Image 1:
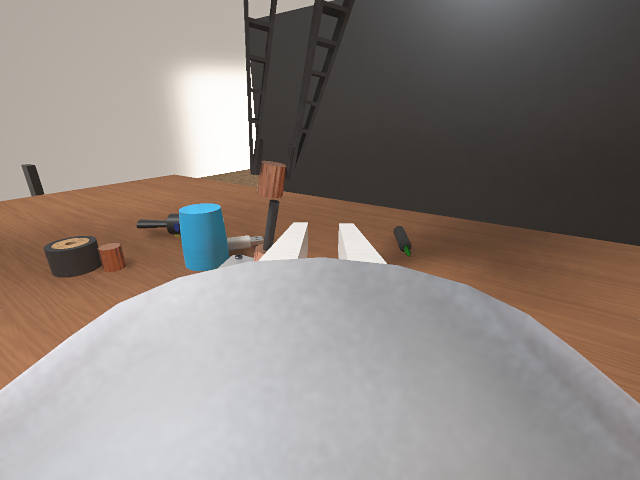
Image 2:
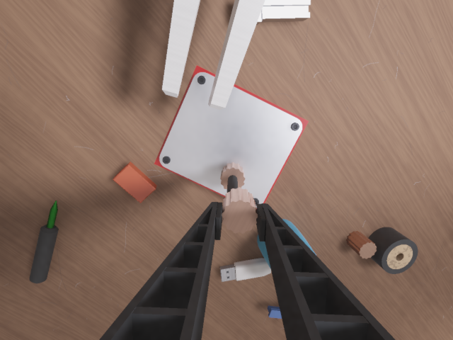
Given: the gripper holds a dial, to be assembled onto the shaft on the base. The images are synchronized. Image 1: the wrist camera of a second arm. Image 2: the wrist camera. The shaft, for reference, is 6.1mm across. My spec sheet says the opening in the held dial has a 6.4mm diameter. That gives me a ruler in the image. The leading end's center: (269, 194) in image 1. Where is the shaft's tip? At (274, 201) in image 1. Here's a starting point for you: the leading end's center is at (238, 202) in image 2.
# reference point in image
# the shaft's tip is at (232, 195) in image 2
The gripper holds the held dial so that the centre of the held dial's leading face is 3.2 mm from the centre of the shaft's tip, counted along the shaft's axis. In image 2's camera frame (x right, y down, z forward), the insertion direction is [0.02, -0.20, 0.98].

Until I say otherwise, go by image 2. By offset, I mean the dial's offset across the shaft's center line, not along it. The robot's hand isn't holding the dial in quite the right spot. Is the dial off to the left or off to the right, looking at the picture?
It's off to the right.

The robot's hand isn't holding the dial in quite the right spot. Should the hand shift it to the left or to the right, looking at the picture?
It should shift it to the left.

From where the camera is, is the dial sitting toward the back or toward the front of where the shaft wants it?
back
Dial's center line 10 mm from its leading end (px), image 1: (271, 178)
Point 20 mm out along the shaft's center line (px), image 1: (279, 168)
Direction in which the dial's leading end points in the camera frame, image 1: [-0.19, 0.91, 0.37]
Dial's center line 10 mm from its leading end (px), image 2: (239, 209)
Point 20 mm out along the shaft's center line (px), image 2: (232, 208)
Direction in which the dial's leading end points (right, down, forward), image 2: [0.02, -0.23, 0.97]
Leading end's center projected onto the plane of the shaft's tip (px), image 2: (238, 200)
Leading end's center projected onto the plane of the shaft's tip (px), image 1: (268, 199)

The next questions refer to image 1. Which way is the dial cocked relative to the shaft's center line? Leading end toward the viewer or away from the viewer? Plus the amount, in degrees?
1 degree toward

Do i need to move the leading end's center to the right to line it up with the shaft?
Yes
